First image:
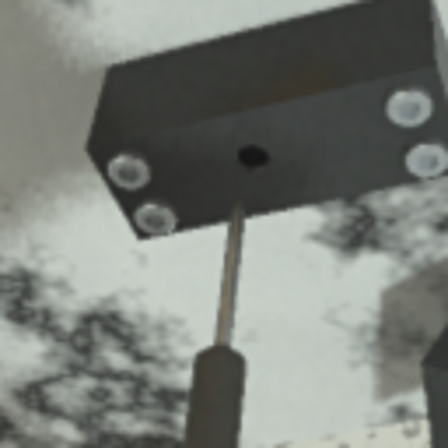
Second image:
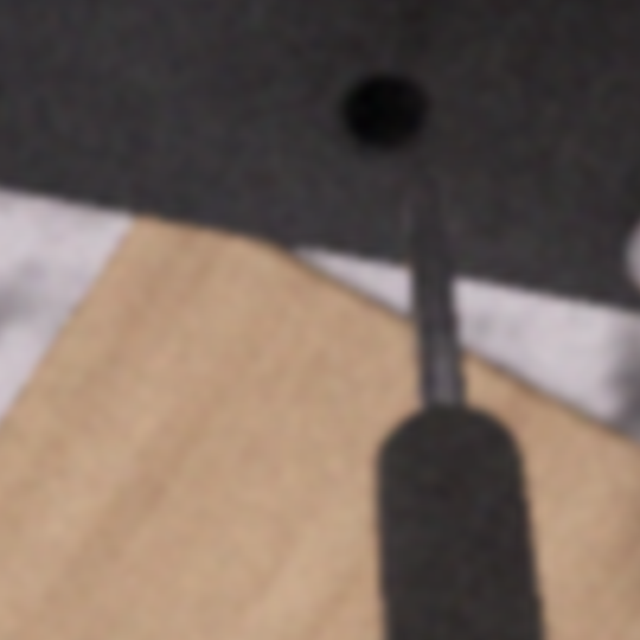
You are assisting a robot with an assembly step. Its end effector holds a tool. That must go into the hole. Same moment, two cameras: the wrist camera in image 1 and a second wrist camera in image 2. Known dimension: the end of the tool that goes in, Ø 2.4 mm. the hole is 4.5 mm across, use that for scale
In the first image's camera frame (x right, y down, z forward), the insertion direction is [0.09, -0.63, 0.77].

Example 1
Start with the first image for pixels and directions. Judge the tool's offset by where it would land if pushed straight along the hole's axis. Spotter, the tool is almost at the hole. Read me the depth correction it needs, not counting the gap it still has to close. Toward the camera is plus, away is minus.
+1.5 mm
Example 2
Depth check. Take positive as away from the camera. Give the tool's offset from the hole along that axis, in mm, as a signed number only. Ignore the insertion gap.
+1.5
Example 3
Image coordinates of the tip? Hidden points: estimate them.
(239, 200)
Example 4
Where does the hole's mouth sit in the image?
(252, 159)
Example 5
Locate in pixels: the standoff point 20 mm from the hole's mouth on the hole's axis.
(241, 256)
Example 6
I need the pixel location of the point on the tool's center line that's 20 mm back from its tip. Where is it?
(227, 305)
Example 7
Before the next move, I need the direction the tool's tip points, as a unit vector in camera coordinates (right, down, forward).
[0.09, -0.63, 0.77]
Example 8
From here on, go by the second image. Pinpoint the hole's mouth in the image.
(384, 116)
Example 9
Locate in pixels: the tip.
(422, 172)
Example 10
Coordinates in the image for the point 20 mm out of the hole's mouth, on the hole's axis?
(393, 293)
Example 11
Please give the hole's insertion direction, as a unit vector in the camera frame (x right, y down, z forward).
[-0.08, -0.27, 0.96]
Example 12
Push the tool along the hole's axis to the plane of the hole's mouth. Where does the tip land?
(417, 109)
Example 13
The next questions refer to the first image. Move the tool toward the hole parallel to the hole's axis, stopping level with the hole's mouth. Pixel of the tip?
(243, 165)
